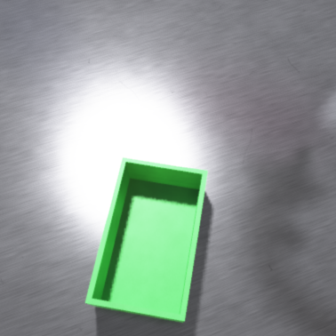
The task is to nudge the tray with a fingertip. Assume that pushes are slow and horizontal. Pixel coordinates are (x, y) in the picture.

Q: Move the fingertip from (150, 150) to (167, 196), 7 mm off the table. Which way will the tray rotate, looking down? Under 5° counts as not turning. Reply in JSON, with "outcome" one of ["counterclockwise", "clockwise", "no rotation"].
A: {"outcome": "clockwise"}
